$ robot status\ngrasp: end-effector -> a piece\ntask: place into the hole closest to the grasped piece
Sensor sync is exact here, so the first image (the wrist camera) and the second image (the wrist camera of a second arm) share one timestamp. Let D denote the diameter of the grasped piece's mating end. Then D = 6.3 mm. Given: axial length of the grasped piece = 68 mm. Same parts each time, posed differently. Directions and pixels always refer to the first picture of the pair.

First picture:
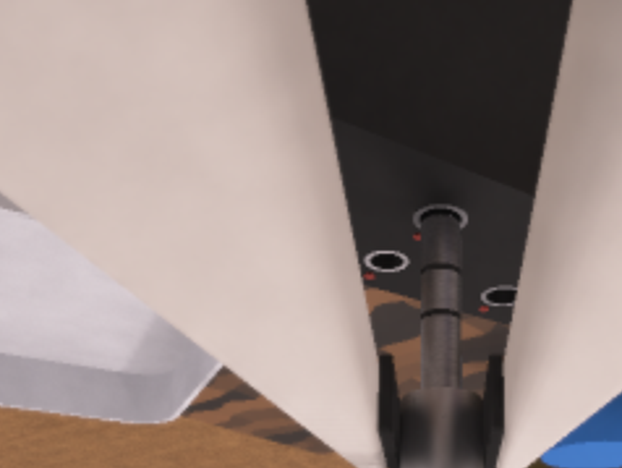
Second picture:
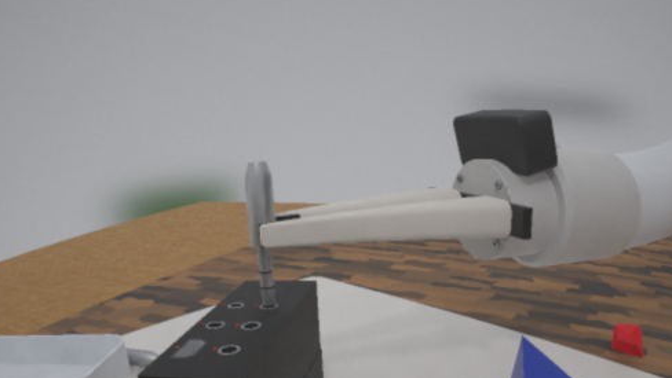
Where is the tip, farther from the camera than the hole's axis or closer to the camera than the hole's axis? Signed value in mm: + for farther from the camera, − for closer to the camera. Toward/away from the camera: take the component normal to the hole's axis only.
0.0

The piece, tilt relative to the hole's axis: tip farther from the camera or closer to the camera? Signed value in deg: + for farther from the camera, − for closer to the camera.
0

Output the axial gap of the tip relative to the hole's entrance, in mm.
0.1

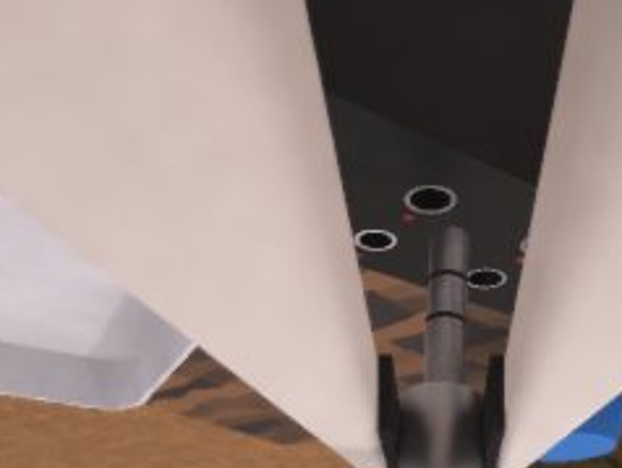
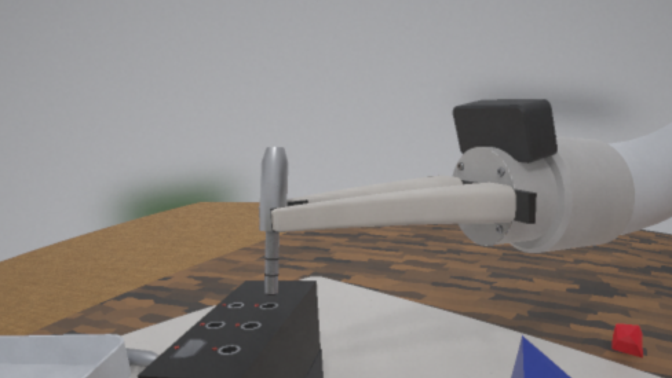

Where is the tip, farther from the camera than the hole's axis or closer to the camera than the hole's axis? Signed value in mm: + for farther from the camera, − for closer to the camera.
-0.6

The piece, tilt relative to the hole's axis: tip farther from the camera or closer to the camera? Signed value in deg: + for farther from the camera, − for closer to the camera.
+7

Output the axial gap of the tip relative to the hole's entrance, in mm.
6.5

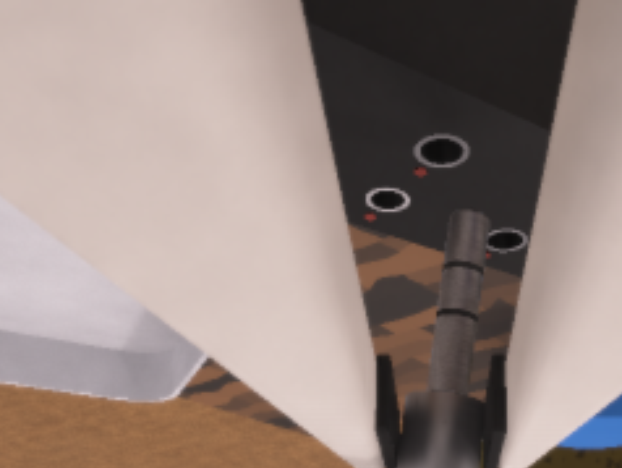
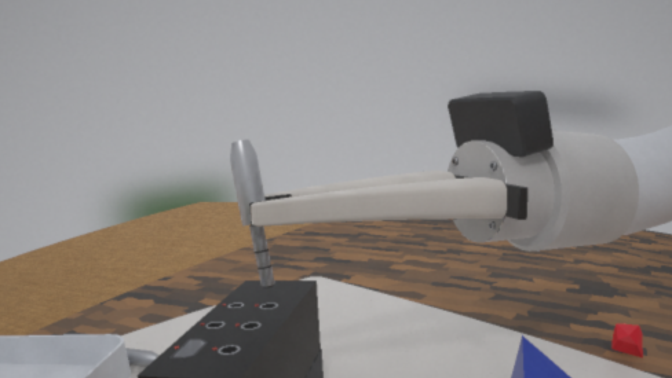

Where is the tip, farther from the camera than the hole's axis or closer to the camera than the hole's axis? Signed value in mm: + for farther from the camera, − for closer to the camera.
+0.6

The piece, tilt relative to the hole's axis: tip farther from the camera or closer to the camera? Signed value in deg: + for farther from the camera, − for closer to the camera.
-4

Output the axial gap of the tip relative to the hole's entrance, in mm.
10.7
